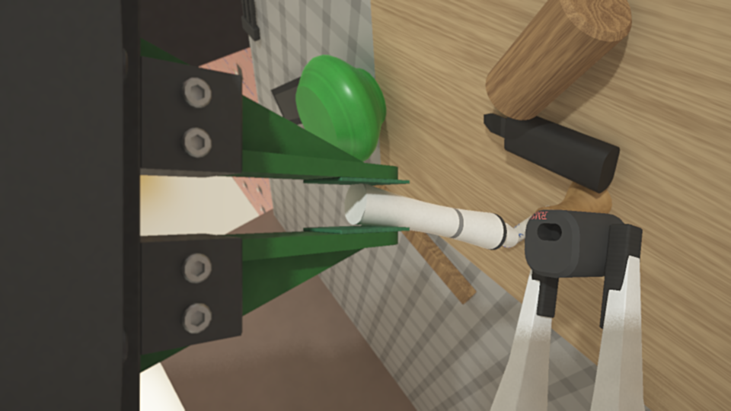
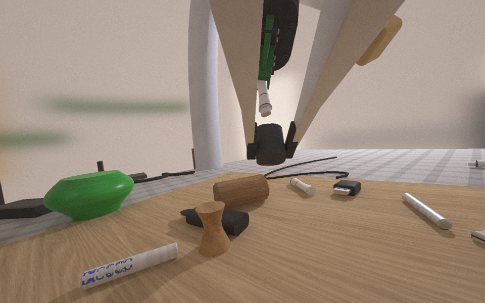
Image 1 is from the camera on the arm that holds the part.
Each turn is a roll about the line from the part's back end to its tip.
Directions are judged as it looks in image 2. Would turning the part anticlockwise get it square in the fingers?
No
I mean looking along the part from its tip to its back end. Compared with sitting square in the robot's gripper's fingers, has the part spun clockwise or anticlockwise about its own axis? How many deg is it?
29° anticlockwise
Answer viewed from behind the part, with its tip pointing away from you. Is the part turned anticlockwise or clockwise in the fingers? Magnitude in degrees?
29° clockwise
